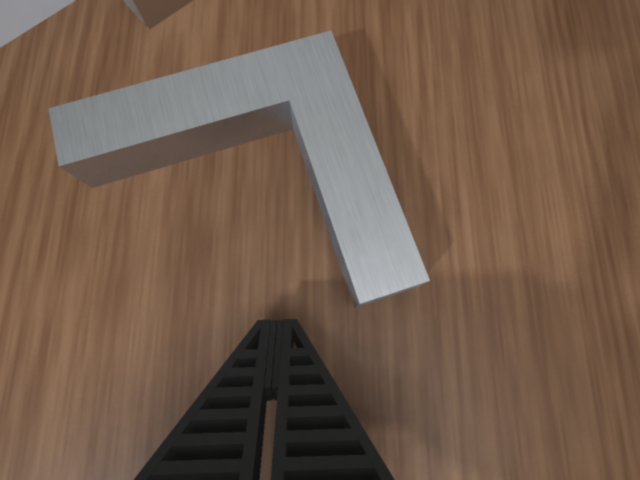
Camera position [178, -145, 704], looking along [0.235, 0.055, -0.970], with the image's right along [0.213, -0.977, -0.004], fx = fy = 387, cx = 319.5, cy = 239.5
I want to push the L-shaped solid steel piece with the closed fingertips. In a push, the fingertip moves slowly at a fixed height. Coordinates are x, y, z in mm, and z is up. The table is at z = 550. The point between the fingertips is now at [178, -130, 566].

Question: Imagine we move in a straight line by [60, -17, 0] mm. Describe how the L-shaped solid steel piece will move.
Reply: It slides, and turns counterclockwise by about 20° (seen from above).

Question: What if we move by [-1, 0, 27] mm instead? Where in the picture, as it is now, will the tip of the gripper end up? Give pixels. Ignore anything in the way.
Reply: [267, 327]

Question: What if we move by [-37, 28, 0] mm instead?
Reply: [170, 422]
